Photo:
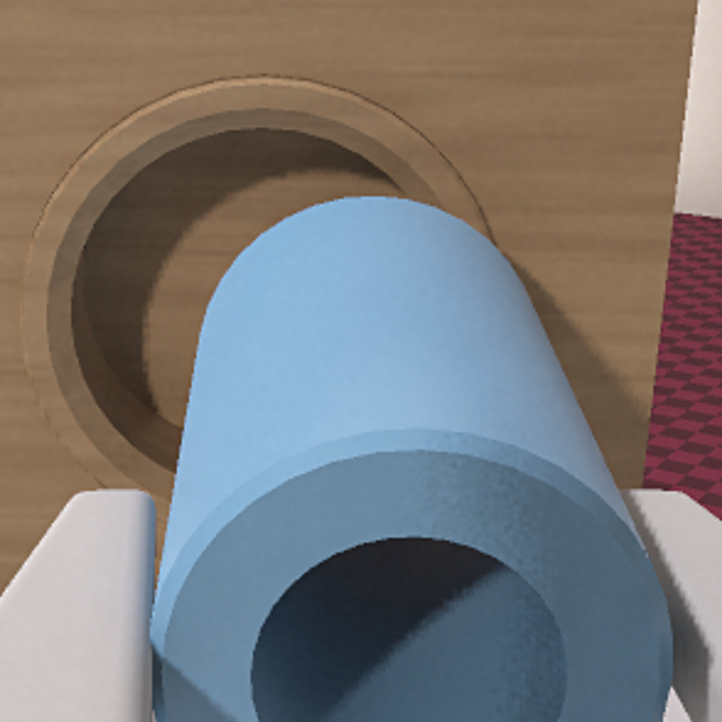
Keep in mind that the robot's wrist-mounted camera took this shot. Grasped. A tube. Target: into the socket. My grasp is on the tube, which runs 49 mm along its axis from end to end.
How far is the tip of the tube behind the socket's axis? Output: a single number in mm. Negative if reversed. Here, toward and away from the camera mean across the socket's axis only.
2.3

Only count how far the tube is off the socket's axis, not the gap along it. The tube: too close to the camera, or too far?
Too far

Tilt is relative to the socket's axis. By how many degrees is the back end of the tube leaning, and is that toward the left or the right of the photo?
2°, toward the left.
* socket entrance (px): [259, 324]
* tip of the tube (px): [367, 364]
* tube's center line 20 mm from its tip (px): [380, 462]
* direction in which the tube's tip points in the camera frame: [0.07, -0.39, 0.92]
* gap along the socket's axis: 7.2 mm
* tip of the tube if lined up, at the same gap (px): [261, 352]
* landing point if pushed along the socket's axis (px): [360, 336]
